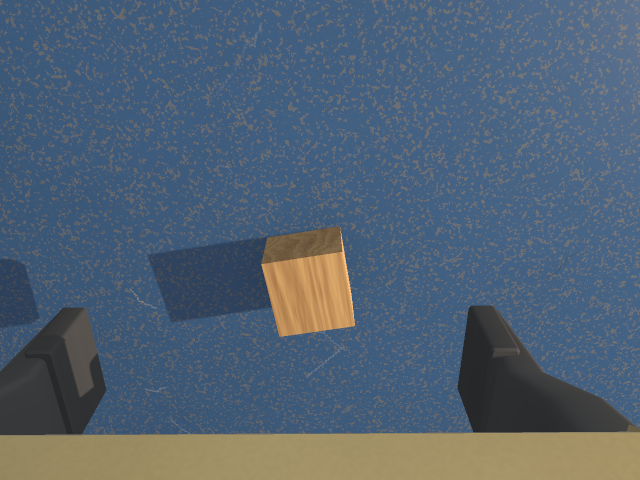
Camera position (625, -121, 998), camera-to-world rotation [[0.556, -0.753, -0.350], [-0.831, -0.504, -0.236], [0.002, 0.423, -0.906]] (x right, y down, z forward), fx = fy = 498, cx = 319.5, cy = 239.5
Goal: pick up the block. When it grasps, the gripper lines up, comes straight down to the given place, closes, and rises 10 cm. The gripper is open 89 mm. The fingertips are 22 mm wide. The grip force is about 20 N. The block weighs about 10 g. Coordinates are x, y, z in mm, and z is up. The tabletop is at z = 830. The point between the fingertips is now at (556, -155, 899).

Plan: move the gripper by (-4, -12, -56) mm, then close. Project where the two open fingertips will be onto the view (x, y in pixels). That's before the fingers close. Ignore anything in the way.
(187, 276) and (438, 274)

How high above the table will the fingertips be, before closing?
13 mm

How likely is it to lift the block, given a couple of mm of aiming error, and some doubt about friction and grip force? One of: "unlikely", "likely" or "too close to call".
likely
